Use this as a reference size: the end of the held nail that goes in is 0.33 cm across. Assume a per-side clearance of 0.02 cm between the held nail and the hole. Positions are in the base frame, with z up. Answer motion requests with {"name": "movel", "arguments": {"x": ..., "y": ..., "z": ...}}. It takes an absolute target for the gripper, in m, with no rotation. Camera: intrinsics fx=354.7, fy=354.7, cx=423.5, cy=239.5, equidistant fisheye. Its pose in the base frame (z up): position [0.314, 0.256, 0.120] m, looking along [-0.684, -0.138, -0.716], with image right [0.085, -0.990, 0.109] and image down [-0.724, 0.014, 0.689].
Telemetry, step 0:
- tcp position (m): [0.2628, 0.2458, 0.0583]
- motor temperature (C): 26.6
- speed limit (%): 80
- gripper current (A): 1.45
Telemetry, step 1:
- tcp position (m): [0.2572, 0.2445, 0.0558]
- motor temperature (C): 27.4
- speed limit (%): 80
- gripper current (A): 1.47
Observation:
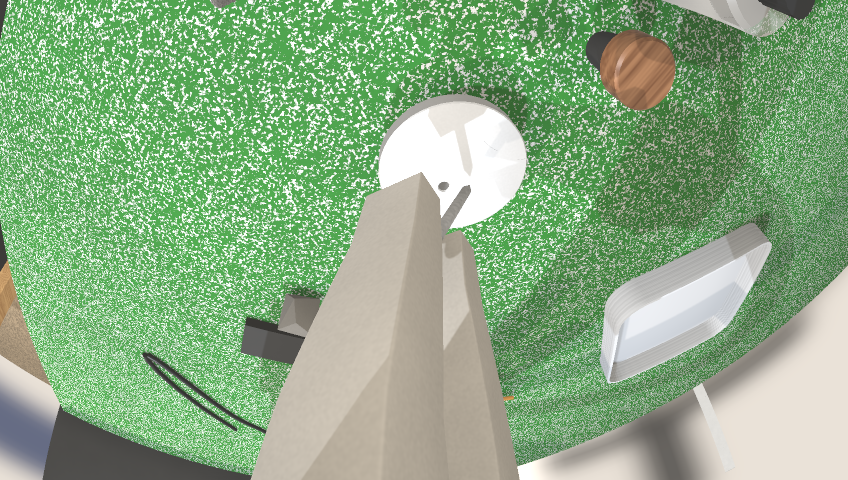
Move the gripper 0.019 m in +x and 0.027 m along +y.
{"name": "movel", "arguments": {"x": 0.2762, "y": 0.2715, "z": 0.0558}}
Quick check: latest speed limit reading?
80%
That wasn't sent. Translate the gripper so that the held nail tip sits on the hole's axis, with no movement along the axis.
{"name": "movel", "arguments": {"x": 0.2544, "y": 0.2525, "z": 0.0558}}
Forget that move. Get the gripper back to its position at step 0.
{"name": "movel", "arguments": {"x": 0.2628, "y": 0.2458, "z": 0.0583}}
